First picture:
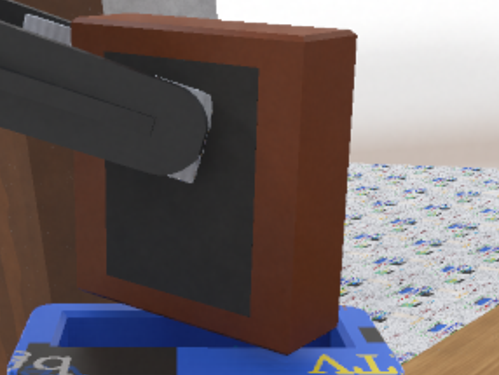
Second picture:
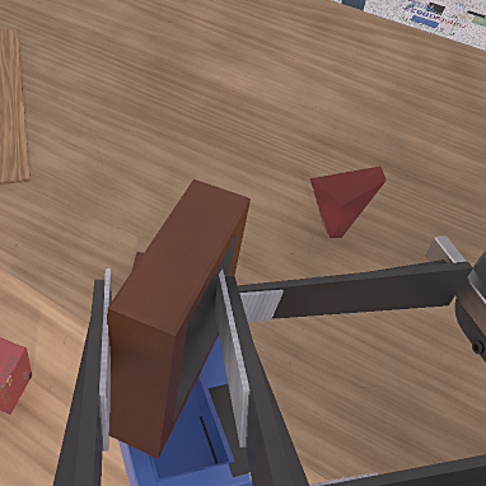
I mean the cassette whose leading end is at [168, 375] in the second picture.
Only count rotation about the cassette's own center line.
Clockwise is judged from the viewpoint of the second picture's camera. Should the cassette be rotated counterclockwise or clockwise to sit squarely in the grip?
Counterclockwise
